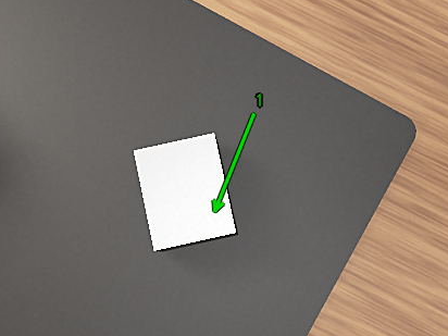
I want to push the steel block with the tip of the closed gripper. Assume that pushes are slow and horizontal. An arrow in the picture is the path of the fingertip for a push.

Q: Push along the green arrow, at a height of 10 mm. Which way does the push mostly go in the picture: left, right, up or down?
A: down

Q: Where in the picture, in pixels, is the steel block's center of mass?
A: (187, 194)

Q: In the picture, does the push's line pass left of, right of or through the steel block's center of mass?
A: Right of it

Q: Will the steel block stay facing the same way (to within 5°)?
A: No.
